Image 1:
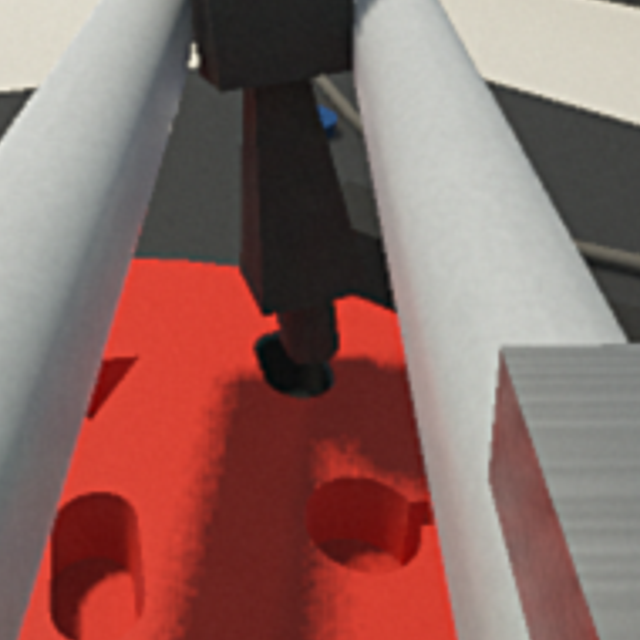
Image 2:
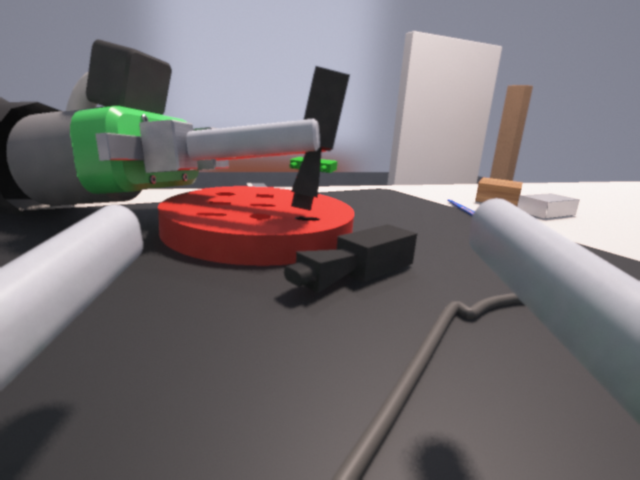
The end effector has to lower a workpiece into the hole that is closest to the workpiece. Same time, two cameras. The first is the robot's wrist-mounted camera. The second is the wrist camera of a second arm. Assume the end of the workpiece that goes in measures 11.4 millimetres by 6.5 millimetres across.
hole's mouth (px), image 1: (293, 361)
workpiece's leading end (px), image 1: (309, 342)
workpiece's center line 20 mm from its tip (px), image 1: (289, 184)
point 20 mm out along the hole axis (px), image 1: (308, 218)
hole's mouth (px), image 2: (307, 218)
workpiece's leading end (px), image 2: (300, 208)
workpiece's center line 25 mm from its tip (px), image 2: (311, 163)
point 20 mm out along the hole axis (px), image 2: (310, 182)
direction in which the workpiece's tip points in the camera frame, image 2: [-0.22, 0.97, 0.09]
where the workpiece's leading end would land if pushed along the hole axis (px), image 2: (300, 218)
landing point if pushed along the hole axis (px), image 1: (304, 381)

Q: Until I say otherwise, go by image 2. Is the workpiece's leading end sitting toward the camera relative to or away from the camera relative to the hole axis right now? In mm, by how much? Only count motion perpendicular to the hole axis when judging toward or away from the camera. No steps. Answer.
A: 1 mm toward

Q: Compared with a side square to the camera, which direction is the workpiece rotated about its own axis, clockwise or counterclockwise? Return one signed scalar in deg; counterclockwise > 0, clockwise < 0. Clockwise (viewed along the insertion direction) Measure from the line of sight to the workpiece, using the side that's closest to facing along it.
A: 3

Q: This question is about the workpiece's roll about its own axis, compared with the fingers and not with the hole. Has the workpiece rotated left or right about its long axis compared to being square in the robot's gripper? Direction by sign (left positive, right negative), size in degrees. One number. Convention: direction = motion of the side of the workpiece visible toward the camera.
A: -14

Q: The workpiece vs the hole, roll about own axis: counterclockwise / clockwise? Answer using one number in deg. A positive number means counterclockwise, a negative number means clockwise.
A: -1

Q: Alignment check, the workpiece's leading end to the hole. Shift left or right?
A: right

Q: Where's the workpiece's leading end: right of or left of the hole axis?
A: left

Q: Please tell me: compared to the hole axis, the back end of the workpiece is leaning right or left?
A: right

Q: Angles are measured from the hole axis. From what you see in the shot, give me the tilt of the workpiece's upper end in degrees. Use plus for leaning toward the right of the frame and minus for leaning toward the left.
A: 9°

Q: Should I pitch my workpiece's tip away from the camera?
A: Yes.
